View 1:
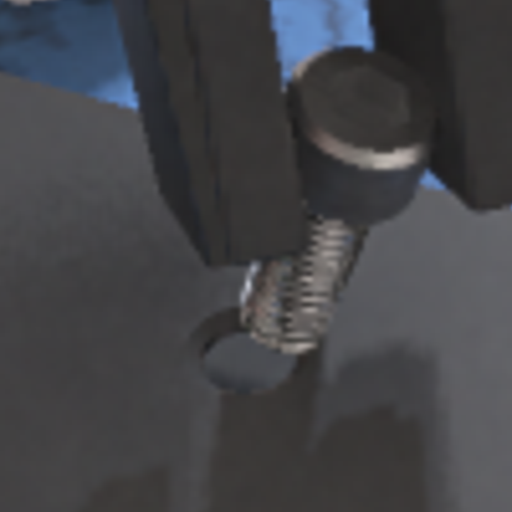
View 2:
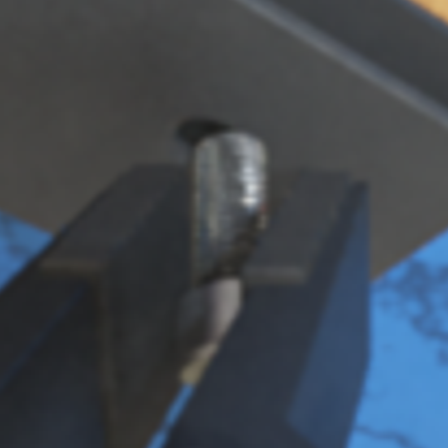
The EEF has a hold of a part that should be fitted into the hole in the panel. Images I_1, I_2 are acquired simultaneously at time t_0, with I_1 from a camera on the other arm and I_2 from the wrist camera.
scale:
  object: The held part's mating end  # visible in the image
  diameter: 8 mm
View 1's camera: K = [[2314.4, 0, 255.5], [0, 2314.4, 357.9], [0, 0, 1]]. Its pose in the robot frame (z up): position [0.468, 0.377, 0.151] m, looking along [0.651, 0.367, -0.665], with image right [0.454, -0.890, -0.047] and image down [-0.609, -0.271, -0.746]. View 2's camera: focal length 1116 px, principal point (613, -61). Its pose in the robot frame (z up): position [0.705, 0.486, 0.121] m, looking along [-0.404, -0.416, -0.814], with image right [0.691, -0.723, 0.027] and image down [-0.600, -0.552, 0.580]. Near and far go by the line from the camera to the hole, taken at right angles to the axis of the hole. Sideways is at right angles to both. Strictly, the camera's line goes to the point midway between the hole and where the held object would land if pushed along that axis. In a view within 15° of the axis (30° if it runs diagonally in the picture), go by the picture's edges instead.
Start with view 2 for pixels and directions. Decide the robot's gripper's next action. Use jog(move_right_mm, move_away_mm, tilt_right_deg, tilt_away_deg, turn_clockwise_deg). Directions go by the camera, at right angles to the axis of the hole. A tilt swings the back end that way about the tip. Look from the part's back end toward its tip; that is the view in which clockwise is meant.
jog(-2.8, 2.8, -19, -5, 0)
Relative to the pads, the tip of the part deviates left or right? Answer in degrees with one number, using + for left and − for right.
14.2
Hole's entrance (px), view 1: (246, 349)
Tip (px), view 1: (282, 317)
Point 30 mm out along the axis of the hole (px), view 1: (213, 74)
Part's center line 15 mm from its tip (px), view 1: (326, 205)
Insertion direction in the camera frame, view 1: [0.08, 0.70, 0.71]
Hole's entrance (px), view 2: (205, 146)
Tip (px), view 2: (229, 148)
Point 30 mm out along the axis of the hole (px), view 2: (116, 364)
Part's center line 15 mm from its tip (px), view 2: (232, 260)
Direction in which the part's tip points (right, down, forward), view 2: [-0.23, -0.76, 0.61]
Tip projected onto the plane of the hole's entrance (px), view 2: (233, 140)
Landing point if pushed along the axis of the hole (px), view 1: (283, 328)
